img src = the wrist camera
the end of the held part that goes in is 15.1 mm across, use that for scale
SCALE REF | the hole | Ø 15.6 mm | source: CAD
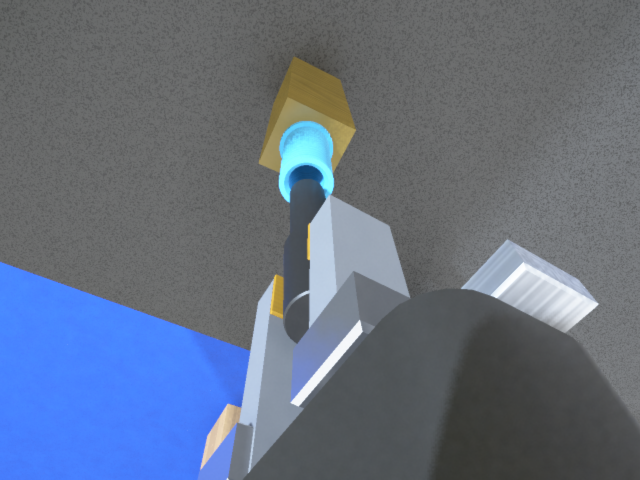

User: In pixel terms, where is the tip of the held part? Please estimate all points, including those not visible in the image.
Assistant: x=307, y=194

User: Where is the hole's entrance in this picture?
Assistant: x=306, y=183

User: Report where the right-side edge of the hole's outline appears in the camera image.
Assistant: x=324, y=183

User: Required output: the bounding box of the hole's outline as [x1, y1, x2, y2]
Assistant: [288, 166, 324, 199]

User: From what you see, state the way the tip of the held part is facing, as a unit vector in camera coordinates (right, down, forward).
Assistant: [-0.07, -0.46, 0.89]

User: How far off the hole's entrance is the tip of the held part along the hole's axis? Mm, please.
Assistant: 2.7 mm

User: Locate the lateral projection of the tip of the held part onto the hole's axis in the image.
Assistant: x=306, y=186

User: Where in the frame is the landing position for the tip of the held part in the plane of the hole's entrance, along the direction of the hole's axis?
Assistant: x=307, y=191

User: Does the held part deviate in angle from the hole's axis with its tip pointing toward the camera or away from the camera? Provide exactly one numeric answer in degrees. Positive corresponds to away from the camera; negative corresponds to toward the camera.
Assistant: 4

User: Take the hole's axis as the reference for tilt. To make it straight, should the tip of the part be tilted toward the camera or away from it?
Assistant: The tip should be tilted 4° toward the camera.

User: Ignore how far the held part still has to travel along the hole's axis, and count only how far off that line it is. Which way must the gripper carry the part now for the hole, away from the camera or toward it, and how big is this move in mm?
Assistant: Toward the camera, 3.8 mm.

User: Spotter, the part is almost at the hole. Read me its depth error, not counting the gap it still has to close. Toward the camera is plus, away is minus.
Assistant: -3.8 mm

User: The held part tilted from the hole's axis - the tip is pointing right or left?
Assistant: Left
